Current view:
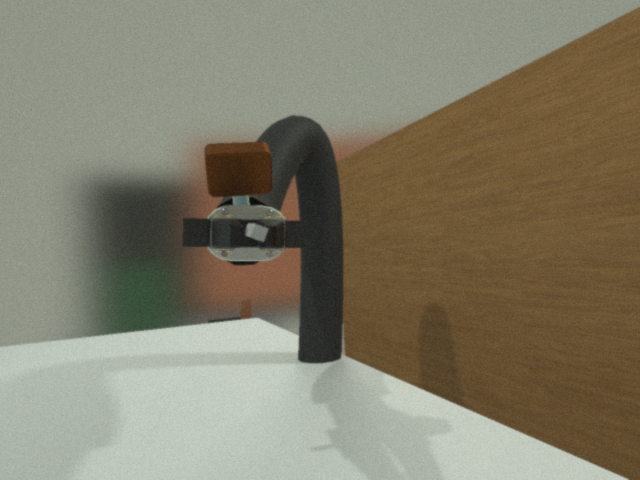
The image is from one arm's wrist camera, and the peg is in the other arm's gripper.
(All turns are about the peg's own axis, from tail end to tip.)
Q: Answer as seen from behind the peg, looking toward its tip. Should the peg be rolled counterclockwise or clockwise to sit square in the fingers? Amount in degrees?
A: 19.4 degrees clockwise
